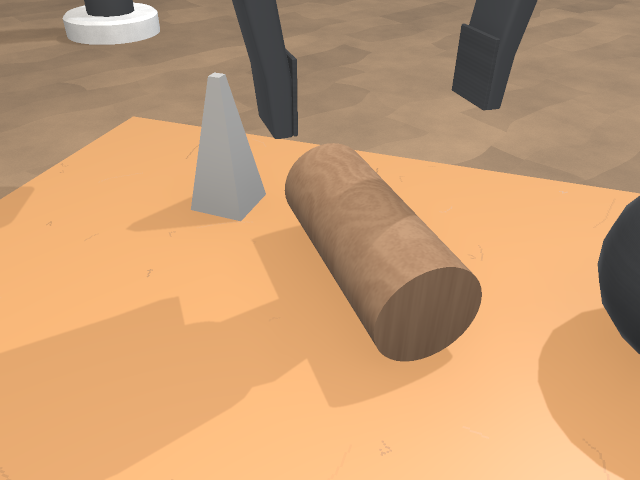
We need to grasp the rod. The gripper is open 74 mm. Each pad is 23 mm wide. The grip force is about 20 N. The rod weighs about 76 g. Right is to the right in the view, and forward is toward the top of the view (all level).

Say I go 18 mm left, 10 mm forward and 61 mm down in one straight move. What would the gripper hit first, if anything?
Nothing
